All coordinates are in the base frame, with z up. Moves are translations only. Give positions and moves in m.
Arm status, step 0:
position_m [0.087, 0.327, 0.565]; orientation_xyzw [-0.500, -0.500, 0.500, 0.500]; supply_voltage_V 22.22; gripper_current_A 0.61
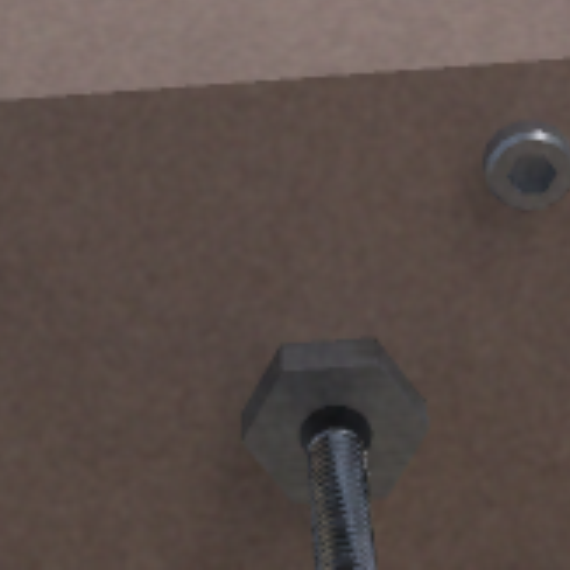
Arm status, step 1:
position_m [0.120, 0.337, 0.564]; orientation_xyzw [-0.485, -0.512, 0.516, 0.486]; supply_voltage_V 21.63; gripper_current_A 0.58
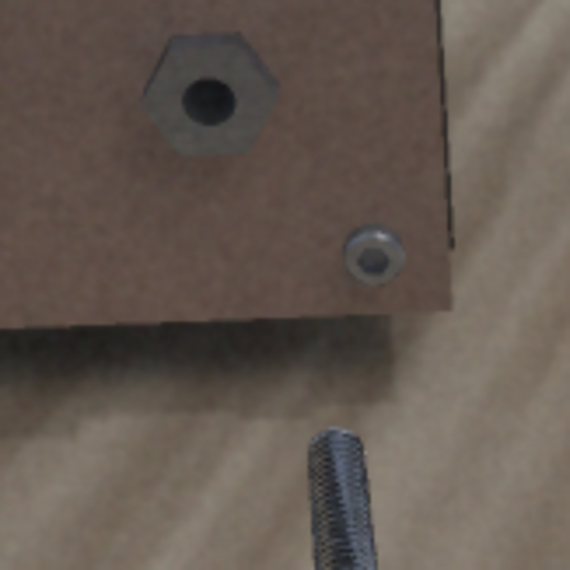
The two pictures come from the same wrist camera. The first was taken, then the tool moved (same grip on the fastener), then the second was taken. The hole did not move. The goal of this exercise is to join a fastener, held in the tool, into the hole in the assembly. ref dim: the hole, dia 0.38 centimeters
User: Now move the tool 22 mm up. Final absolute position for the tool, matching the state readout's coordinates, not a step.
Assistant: [0.120, 0.337, 0.586]
